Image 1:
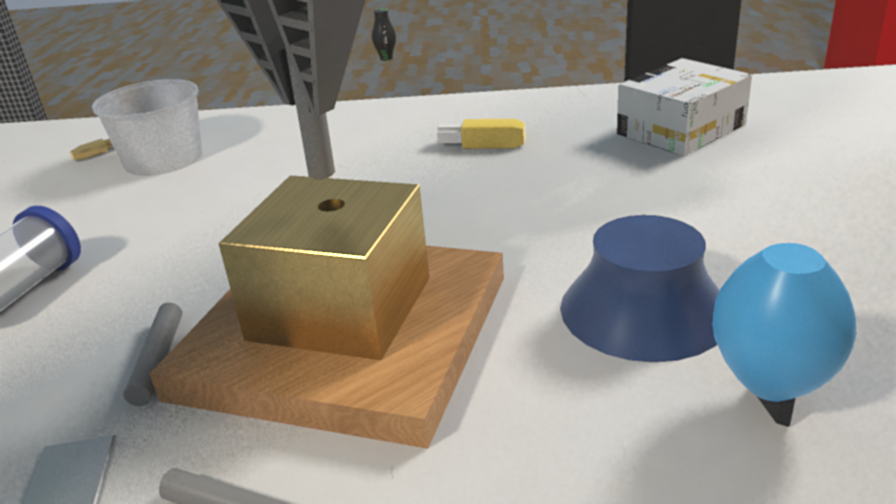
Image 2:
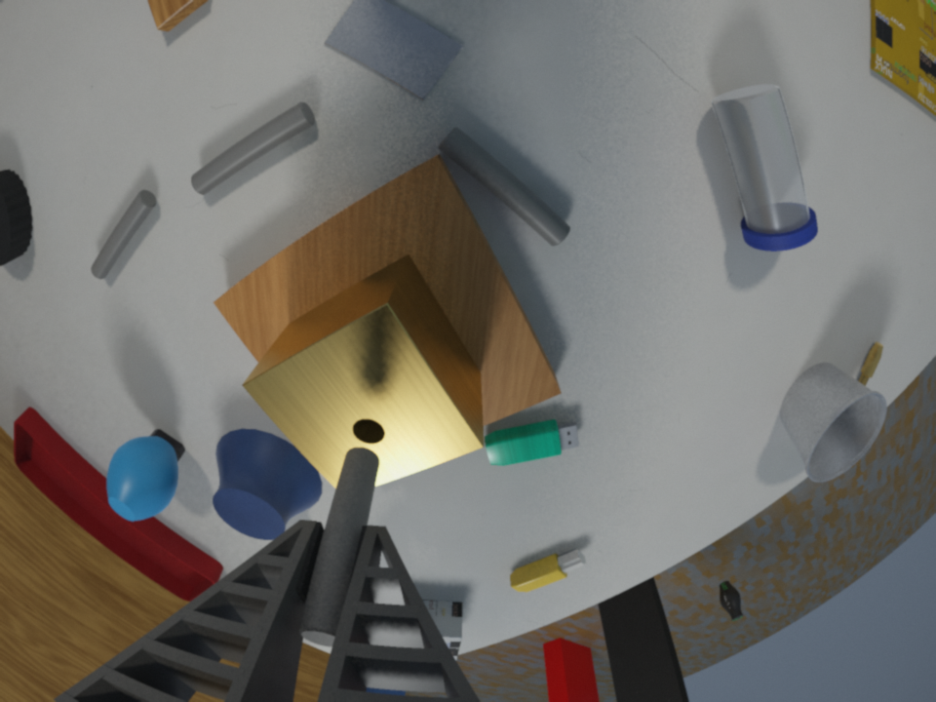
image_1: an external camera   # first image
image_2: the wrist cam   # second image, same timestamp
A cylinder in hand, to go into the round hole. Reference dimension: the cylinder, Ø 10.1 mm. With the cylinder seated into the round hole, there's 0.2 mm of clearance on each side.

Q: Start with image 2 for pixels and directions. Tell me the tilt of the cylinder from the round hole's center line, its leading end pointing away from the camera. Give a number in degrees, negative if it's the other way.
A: -1
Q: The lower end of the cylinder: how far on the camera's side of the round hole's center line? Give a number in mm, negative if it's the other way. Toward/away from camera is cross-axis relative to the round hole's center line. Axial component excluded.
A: 1
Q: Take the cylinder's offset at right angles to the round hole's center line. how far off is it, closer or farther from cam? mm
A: closer, 1 mm
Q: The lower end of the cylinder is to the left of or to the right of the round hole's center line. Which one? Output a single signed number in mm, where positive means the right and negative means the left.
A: 0
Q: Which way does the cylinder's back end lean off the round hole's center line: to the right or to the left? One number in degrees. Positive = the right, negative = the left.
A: 1
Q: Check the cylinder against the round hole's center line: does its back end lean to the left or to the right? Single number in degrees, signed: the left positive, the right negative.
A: -1
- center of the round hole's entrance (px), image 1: [331, 205]
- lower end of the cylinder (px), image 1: [321, 174]
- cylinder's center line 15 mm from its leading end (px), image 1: [315, 136]
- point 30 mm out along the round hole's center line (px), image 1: [318, 131]
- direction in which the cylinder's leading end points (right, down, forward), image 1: [0.07, 0.86, 0.50]
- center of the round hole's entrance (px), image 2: [368, 431]
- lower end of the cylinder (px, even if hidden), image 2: [363, 458]
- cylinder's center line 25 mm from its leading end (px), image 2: [346, 528]
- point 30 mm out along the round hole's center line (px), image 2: [348, 505]
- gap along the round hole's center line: 13 mm
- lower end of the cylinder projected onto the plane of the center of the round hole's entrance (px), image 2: [370, 429]
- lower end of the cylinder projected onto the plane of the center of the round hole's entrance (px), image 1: [327, 205]
